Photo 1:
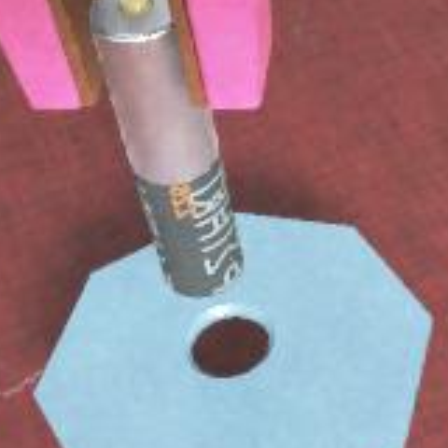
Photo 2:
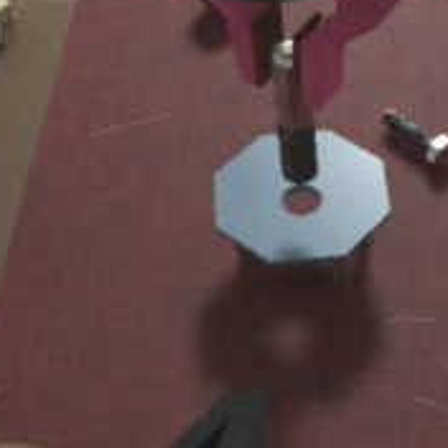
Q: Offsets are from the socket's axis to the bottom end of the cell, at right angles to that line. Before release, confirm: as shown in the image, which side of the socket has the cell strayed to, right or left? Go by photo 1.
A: Left
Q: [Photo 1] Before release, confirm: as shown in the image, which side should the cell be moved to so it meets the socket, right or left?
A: Right
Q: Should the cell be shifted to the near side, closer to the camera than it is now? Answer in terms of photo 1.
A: Yes
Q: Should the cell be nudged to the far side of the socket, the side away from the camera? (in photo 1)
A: No
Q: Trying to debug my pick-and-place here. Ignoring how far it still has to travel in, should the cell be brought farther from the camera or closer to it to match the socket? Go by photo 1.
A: Closer
